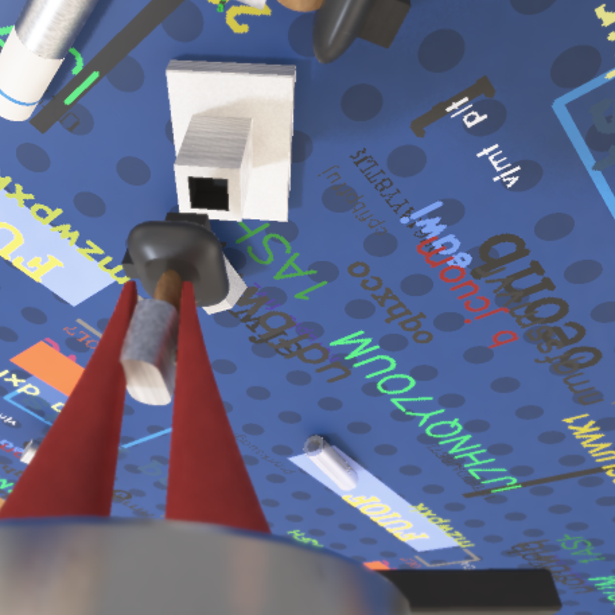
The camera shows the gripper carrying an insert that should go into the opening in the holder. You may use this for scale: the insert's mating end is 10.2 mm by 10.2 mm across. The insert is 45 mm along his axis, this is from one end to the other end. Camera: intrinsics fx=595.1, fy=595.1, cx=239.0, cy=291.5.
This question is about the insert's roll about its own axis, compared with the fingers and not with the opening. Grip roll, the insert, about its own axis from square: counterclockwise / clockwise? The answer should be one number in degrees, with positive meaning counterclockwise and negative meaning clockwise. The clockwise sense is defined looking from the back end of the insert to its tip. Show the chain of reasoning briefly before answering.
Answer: Across its tip, its midline runs from (173, 226) to (210, 227)
Square in the fingers, that would run from (172, 224) to (210, 229)
So it's rolled about 9° counterclockwise
=> 9

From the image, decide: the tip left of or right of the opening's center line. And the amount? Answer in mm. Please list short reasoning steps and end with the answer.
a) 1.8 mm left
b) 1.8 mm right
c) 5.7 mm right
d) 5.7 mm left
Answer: Tip at (191, 227), opening at (208, 194)
Gap along the axis ≈ 14.1 mm
Pushed straight in, it lands at (202, 192)
Its miss has a component of 6.9 px left
Scale that way ≈ 3.79 px/mm
Offset = 6.9 / 3.79 = 1.8 mm
=> a

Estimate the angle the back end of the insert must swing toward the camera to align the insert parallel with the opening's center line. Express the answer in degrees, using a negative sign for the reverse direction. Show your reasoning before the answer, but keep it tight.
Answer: Tip at (191, 227)
30 mm back along its center line: (162, 324)
If it were straight, that would be at (164, 317)
The difference has a component of 7.3 px away from the camera
At about 2.85 px/mm, that's 7.3 / 2.85 = 2.6 mm
Its back end leans asin(2.6 / 30) = 5° that way, so its tip points toward the camera
=> 5

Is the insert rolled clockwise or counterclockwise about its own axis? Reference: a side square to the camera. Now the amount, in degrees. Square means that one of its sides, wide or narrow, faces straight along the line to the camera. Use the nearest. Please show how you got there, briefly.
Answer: Across its tip, its midline runs from (173, 226) to (210, 227)
Square to the camera, that would run from (172, 221) to (210, 232)
So it's rolled about 22° counterclockwise
=> 22° counterclockwise

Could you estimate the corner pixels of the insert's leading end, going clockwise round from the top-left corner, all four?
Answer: (168, 212), (207, 213), (213, 241), (176, 239)

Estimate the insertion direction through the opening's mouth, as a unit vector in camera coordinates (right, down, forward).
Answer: [0.14, -0.73, 0.67]

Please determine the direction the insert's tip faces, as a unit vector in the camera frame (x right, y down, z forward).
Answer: [0.17, -0.78, 0.61]

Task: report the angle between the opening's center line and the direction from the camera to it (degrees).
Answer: 39
